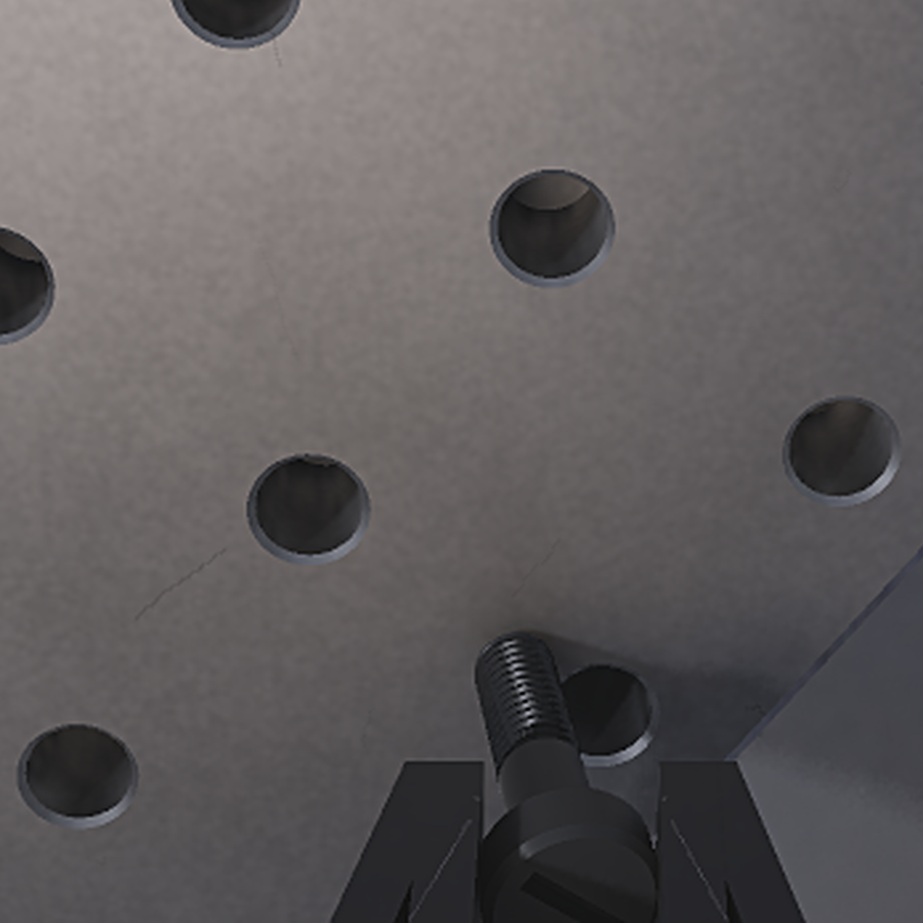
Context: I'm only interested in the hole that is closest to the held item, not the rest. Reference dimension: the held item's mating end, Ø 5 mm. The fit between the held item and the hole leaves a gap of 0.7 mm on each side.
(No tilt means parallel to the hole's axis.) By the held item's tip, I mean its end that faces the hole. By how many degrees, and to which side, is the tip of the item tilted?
8° to the left
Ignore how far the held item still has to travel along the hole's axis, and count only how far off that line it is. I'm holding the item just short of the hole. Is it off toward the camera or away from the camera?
It's off toward the camera.
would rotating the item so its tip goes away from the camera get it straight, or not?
yes
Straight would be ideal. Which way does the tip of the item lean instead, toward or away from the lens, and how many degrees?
Toward the lens, 4°
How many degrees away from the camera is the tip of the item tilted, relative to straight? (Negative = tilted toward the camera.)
-4°
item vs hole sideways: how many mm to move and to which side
5 mm, right
